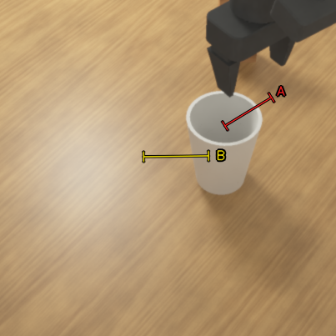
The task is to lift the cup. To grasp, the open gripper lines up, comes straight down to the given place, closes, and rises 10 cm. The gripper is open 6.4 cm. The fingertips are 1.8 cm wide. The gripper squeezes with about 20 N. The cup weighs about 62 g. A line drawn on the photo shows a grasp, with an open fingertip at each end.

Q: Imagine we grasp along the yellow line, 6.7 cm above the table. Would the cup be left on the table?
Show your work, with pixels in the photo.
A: Open fingertips: (143, 156) and (208, 155)
Way in: a finger hits the cup at (209, 142).
Answer: Yes.
